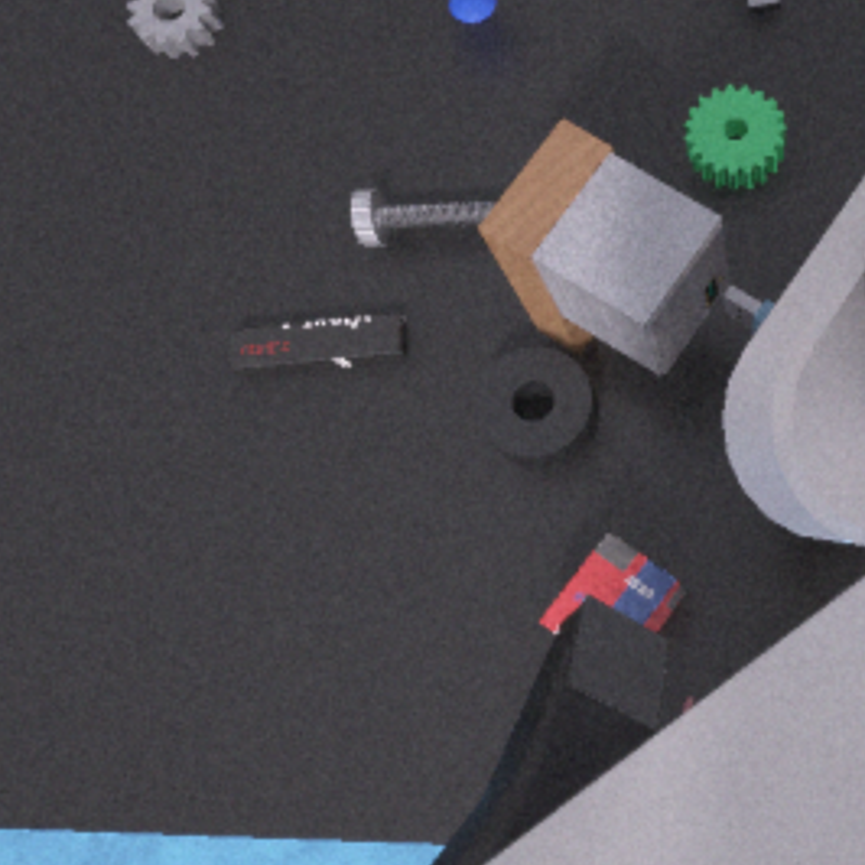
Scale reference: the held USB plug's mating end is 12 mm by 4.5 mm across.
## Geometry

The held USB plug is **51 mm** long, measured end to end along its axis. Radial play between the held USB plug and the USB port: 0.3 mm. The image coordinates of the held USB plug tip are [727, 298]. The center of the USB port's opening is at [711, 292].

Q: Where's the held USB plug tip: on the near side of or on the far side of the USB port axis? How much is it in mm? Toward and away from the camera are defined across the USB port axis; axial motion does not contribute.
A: Can't tell exactly from this view: probably between 8.0 mm to the near side and 7.0 mm to the far side. I'd look again from closer, or from another side.
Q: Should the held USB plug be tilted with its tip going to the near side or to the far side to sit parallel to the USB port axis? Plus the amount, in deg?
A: 0 degrees
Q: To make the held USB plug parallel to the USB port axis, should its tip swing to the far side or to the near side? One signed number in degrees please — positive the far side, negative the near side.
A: 0
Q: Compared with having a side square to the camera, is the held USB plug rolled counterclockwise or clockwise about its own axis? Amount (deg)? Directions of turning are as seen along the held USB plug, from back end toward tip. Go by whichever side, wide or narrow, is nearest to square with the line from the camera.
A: Can't tell exactly from this view: probably between 38 degrees clockwise and 2 degrees counterclockwise. I'd look again from closer, or from another side.
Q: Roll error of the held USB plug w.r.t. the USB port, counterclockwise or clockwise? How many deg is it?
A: Can't tell exactly from this view: somewhere between 32 degrees clockwise and 8 degrees counterclockwise. I'd look again from closer, or from another side.
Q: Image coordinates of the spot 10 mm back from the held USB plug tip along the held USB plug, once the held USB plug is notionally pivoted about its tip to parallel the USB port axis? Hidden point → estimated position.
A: [754, 314]
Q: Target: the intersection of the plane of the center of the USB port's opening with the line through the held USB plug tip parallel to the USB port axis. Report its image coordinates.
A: [710, 288]
